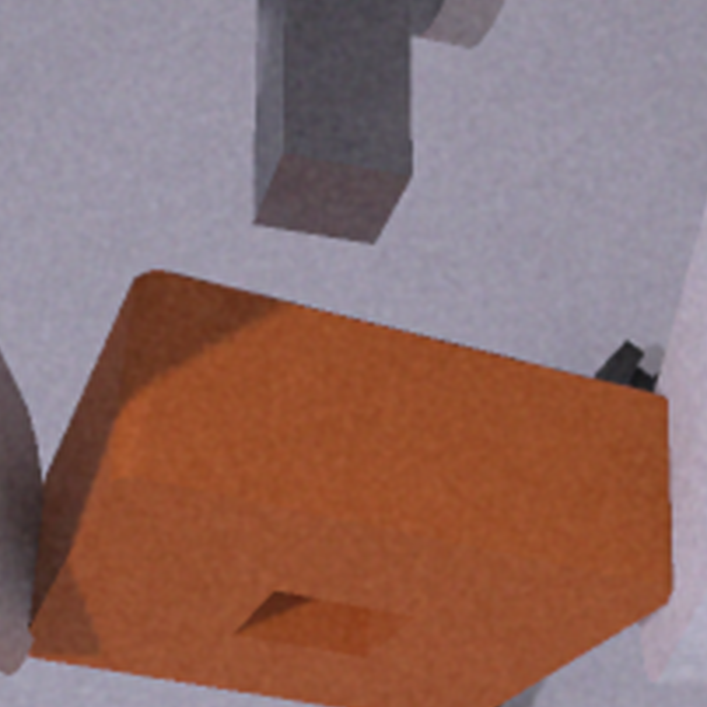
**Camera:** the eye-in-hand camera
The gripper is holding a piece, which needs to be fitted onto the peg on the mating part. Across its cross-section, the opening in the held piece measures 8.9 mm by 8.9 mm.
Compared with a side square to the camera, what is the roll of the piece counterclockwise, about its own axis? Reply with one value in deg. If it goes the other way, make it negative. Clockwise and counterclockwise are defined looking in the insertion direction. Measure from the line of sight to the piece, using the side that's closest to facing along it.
-17
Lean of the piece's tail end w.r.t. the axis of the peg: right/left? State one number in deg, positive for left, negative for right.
4
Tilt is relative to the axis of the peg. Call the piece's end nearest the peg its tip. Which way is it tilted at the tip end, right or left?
right
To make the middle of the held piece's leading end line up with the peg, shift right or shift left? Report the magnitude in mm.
0 mm
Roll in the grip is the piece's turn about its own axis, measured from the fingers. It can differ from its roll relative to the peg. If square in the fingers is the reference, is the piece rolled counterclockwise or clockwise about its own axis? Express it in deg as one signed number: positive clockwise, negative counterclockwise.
22
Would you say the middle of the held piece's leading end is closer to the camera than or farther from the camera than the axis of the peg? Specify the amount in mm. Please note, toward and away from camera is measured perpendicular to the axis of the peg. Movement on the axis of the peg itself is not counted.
Farther, 5 mm
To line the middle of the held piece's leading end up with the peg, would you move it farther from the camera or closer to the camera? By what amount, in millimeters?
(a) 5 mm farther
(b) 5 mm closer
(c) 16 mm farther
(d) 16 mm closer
b
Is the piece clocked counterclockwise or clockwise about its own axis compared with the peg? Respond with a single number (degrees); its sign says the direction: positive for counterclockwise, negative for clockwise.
-4
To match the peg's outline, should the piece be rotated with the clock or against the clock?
against
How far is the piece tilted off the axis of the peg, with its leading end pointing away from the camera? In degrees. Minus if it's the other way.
1
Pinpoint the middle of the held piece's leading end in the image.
(335, 449)
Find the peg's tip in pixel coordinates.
(330, 201)
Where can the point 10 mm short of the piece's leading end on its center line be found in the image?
(324, 595)
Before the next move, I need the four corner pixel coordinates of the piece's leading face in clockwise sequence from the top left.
(139, 260), (689, 399), (469, 577), (37, 491)
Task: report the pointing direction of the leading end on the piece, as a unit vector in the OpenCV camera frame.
[0.05, -0.95, 0.31]
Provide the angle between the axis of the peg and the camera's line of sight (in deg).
57 degrees
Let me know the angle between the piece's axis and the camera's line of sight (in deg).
65 degrees
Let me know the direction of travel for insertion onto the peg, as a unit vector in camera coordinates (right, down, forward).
[-0.02, -0.96, 0.29]
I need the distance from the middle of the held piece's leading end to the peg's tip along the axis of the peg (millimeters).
15 mm
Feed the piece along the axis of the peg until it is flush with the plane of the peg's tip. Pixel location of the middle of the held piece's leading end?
(336, 240)
